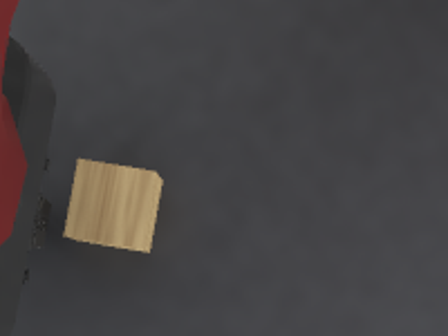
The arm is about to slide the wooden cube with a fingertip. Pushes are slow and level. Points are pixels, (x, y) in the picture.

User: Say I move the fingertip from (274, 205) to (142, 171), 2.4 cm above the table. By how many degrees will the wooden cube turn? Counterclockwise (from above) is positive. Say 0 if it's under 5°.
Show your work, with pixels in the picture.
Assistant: In the picture, it goes mostly left.
The center of mass is at (114, 206).
The push's line passes above the center of mass.
Pushing left, above the center of mass, turns it counterclockwise.
Answer: 16
